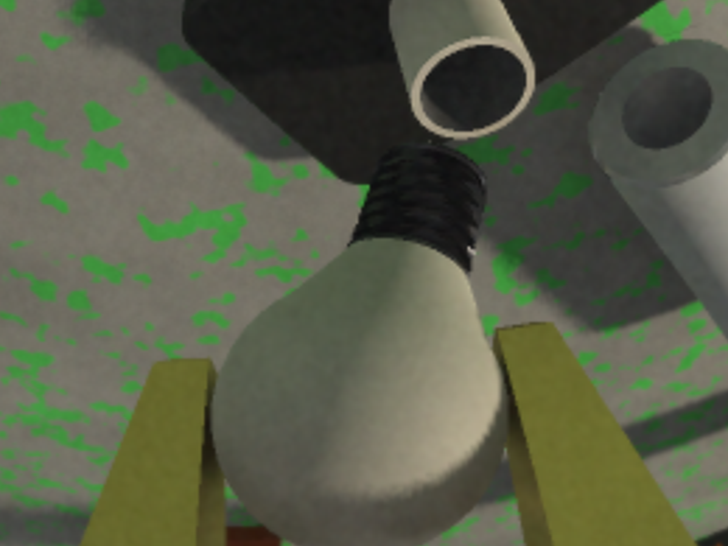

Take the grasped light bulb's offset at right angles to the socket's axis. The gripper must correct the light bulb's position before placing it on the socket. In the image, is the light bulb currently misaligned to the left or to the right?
To the left
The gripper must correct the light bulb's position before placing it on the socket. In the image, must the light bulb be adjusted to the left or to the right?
To the right
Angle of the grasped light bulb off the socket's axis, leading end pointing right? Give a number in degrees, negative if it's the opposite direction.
24
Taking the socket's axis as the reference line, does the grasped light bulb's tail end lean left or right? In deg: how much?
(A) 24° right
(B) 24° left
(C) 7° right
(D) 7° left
B
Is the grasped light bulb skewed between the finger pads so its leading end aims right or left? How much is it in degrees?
21° right
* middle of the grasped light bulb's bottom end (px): [432, 177]
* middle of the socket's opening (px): [474, 90]
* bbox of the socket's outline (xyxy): [420, 44, 526, 131]
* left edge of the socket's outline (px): [422, 107]
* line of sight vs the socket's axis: 42°
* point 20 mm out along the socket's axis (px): [514, 197]
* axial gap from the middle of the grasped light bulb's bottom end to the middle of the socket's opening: 14.6 mm
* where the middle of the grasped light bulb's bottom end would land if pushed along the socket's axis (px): [411, 100]
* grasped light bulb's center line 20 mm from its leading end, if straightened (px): [469, 314]
